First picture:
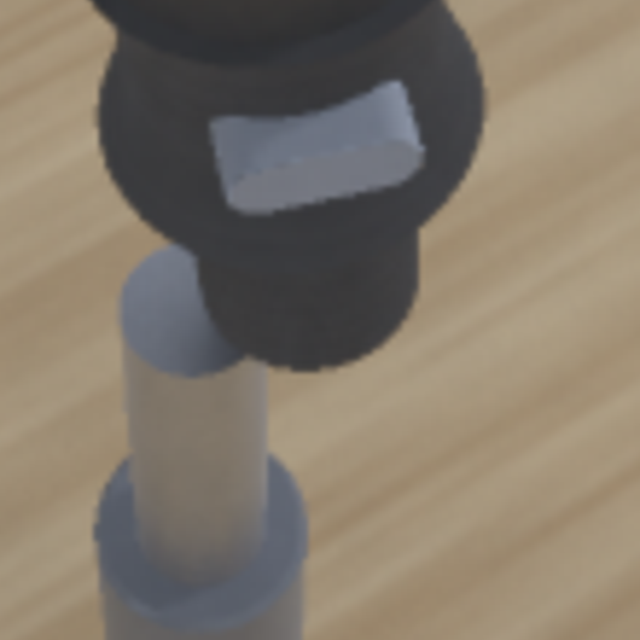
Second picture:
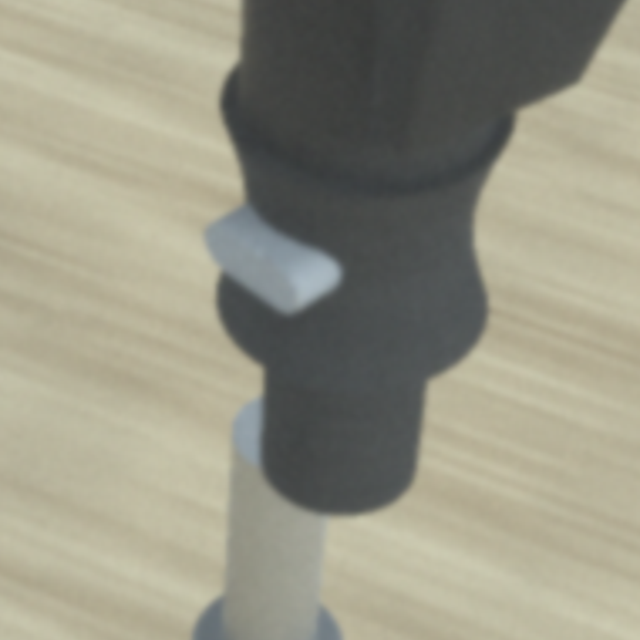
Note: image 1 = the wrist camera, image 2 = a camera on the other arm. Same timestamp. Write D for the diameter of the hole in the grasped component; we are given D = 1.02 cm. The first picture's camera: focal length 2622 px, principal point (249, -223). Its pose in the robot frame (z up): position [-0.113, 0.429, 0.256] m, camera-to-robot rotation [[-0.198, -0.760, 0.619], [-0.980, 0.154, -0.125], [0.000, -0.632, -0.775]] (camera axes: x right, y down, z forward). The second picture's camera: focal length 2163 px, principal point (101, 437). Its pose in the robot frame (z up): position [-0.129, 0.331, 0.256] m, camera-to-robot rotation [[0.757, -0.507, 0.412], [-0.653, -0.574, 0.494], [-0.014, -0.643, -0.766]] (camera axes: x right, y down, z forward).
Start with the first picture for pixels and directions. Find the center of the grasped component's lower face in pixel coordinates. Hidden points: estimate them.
(309, 274)
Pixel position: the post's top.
(193, 308)
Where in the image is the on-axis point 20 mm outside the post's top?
(187, 141)
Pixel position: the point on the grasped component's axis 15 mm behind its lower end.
(294, 140)
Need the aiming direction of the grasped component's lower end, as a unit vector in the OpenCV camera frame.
[0.08, 0.66, 0.75]
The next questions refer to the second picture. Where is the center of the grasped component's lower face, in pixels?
(337, 461)
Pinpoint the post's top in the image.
(284, 431)
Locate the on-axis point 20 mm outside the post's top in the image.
(296, 276)
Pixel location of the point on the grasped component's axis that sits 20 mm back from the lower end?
(352, 288)
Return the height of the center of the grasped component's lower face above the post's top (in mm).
3.0
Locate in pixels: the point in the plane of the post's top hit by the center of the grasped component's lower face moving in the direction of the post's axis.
(335, 483)
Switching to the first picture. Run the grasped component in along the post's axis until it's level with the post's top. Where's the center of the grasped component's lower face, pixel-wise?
(308, 297)
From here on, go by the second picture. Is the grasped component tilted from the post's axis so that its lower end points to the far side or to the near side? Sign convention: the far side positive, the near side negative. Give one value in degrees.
-5
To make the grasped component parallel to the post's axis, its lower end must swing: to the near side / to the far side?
far side
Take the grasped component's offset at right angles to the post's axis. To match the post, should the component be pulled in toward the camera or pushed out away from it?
Pushed out
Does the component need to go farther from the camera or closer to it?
Farther from the camera, by 5.4 mm.
